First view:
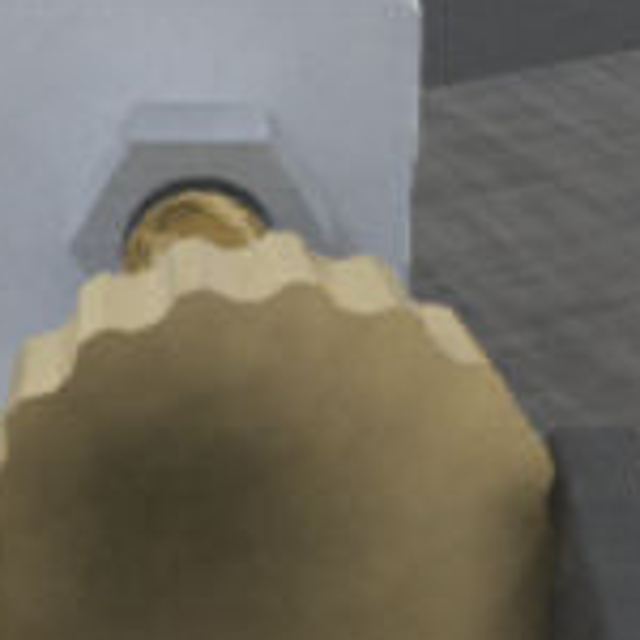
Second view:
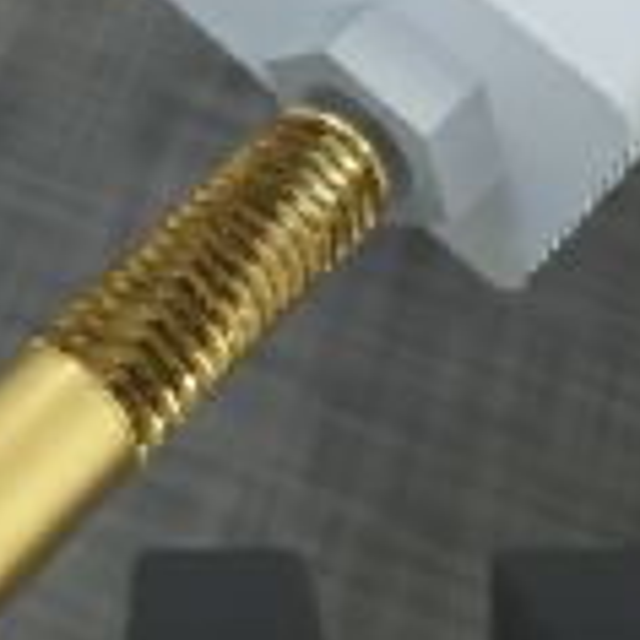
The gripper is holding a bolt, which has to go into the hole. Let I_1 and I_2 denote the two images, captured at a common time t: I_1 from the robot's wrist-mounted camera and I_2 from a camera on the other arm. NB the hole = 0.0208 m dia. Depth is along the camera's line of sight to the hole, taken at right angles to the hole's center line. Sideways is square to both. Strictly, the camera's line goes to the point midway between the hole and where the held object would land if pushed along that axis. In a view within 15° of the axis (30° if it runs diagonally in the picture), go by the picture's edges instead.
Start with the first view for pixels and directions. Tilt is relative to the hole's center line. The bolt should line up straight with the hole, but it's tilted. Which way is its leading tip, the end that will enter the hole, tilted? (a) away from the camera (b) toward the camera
a
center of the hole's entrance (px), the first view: x=200, y=248
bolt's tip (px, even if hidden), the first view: x=200, y=265
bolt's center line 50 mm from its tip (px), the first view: x=223, y=375
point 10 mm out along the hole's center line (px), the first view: x=200, y=284
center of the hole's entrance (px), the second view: x=354, y=141
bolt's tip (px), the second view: x=332, y=163
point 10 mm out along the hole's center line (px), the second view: x=307, y=187
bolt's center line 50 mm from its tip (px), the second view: x=91, y=398
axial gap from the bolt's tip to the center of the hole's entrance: 4.8 mm
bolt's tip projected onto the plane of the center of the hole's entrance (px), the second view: x=354, y=141
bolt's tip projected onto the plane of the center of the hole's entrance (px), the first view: x=200, y=248
